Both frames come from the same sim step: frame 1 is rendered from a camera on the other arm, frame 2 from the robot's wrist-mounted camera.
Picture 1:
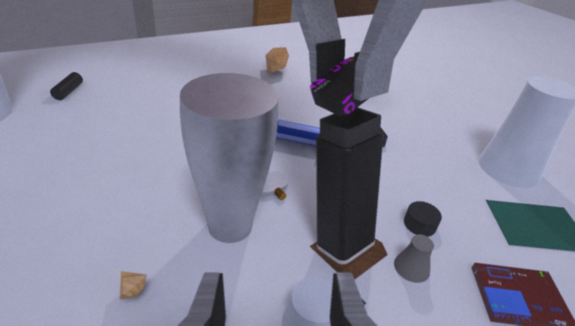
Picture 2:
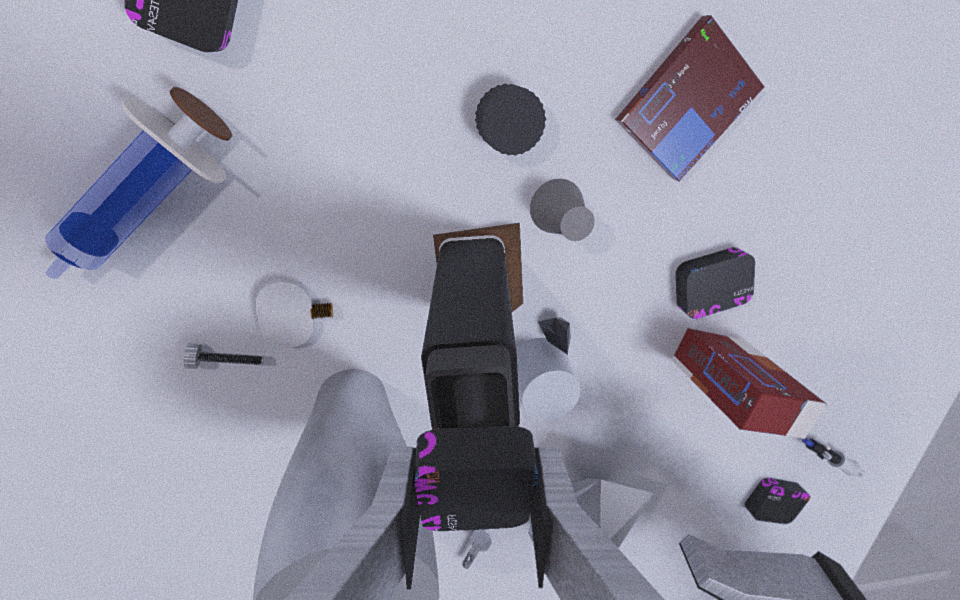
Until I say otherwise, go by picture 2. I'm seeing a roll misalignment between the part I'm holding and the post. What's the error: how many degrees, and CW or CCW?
5° CW

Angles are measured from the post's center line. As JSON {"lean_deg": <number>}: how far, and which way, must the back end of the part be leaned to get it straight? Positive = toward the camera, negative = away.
{"lean_deg": 20}

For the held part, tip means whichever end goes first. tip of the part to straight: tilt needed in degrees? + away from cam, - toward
+20°

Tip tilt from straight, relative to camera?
20° toward the camera.

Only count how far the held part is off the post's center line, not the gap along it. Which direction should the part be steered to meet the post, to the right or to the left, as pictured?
It should be steered to the left.

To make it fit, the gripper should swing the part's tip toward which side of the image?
Right

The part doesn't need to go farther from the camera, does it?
No, it doesn't.
